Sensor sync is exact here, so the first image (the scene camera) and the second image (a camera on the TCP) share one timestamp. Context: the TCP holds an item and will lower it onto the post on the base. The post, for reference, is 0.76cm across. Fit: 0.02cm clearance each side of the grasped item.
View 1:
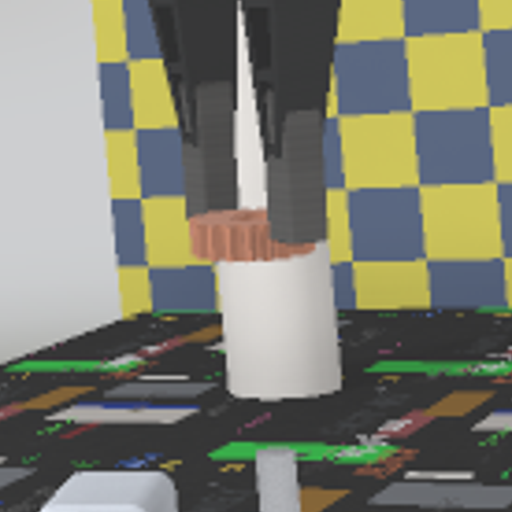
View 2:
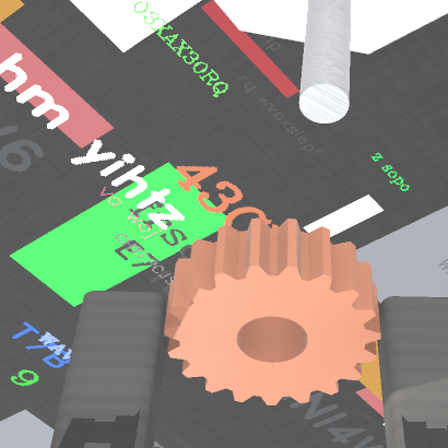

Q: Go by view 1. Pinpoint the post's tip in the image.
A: (274, 451)
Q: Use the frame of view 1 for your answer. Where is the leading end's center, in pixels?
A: (252, 251)
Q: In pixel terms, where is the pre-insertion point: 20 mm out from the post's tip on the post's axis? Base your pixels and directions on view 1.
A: (265, 351)
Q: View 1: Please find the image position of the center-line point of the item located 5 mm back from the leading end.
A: (251, 227)
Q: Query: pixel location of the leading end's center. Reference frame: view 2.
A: (273, 291)
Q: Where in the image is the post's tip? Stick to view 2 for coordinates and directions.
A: (324, 104)
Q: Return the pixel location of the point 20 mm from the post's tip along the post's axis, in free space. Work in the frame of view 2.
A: (318, 194)
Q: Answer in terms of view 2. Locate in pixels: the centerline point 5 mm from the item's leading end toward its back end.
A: (272, 325)
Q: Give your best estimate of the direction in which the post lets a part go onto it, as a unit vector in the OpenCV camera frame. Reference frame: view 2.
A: [0.08, -0.59, 0.80]
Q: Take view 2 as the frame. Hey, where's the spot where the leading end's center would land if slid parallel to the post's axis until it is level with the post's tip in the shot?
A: (293, 91)
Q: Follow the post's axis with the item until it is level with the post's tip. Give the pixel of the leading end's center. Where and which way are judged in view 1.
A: (271, 446)
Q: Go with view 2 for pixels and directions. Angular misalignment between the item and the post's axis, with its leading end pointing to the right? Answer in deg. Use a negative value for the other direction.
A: -4
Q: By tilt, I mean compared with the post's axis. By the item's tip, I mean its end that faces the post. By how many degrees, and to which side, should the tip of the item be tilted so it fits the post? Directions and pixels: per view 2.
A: 4° to the right
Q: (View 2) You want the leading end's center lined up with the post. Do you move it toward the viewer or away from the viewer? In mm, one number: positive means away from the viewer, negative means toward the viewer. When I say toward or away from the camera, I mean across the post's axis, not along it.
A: +2
